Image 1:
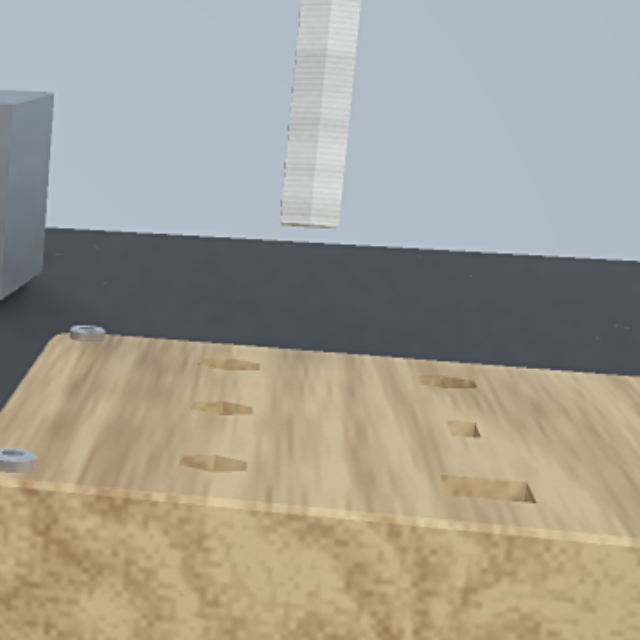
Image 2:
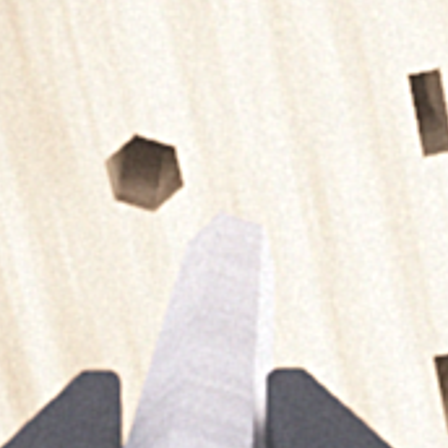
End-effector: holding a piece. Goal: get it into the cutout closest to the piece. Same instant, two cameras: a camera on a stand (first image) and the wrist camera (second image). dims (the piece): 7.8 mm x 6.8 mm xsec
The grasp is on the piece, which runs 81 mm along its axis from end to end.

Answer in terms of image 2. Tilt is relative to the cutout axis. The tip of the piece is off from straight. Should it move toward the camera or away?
toward

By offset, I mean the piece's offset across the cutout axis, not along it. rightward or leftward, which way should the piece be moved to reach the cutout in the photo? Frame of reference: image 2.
leftward

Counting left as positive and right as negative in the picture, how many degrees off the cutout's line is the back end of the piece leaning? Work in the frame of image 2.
2°

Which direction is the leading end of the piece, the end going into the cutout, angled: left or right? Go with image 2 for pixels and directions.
right
